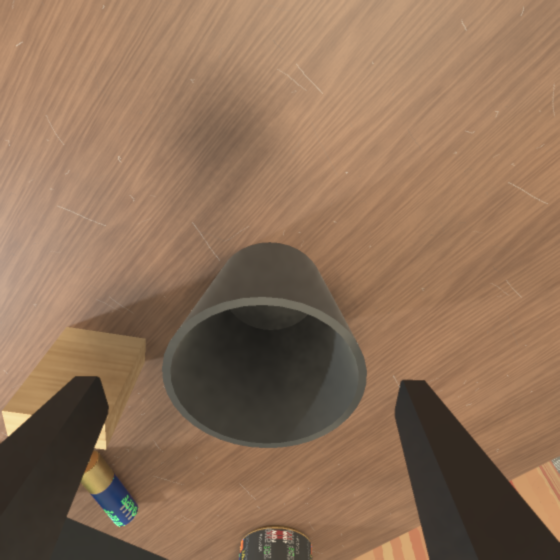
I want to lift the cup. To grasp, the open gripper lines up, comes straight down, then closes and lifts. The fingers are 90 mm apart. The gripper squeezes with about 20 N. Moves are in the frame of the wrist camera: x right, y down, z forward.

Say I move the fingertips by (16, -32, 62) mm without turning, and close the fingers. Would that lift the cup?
No

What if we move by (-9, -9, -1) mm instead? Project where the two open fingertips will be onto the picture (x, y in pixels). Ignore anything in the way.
(71, 362) and (367, 365)

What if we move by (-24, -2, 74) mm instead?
(120, 345) and (303, 347)

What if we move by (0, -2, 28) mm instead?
(136, 366) and (375, 369)

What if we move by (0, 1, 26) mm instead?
(135, 374) and (376, 377)
